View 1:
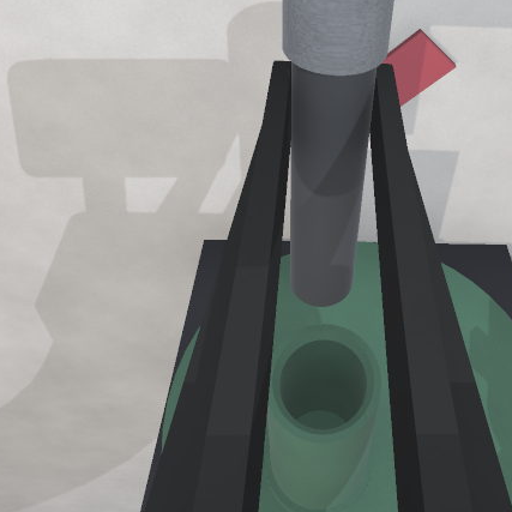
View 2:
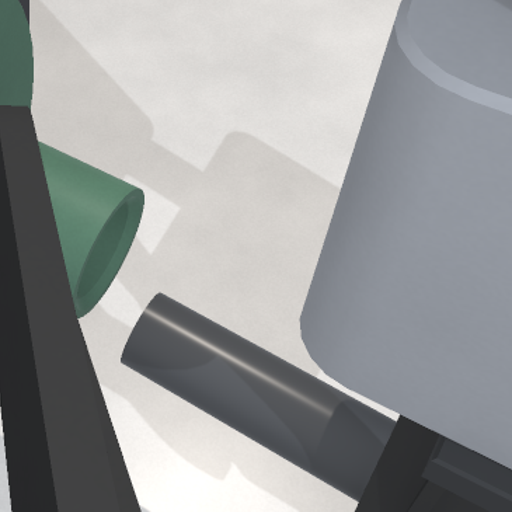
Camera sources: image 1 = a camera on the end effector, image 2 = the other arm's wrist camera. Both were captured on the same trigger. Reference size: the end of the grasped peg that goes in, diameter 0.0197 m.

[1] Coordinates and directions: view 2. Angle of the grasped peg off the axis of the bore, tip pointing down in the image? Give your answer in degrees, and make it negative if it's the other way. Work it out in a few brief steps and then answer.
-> Tip at (141, 327)
50 mm back along its center line: (339, 440)
If it were straight, that would be at (342, 435)
The difference has a component of 6.2 px down in the image
At about 4.48 px/mm, that's 6.2 / 4.48 = 1.4 mm
Its rear end leans asin(1.4 / 50) = 2° that way, so its tip points up in the image
Answer: -2
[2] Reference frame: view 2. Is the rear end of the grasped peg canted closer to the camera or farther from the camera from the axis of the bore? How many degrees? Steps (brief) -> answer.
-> If it were straight, the grasped peg would be seen about 79° from end-on
It's seen about 81° from end-on
Its rear end leans 81 - 79 = 2° farther from the camera, so its tip points closer to the camera
Answer: farther, 2°
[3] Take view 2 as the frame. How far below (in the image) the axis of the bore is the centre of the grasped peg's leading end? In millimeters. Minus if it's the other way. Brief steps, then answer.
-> Tip at (141, 327), bore at (109, 253)
Gap along the axis ≈ 9.7 mm
Pushed straight in, it lands at (106, 309)
Its miss has a component of 50.3 px down in the image
Scale that way ≈ 4.21 px/mm
Offset = 50.3 / 4.21 = 11.9 mm
Answer: 11.9
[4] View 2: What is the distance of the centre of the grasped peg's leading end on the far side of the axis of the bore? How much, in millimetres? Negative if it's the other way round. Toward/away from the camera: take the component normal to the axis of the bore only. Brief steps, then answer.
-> View 2: tip at (141, 327), bore at (109, 253)
View 1: tip at (321, 278), bore at (323, 378)
Let g be the gap along the axis, d the offset away from view 2's camera, and s the offset downward in view 2
s ≈ 11.9 mm
In view 2 it looks 14.8 mm out along the axis: 0.97 g + 0.24 d - 0.01 s = 14.8
In view 1 it looks 27.4 mm out along the axis: 0.43 g + 0.76 d + 0.49 s = 27.4
Solving: g = 9.7 mm, d = 22.9 mm
Answer: 22.9
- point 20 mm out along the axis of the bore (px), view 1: (325, 341)
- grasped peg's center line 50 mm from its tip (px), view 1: (328, 158)
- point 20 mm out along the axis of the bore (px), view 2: (189, 294)
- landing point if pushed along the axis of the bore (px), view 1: (320, 296)
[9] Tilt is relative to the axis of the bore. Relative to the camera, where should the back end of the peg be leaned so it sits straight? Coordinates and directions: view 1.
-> Toward the camera
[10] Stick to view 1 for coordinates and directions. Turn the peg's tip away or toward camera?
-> away
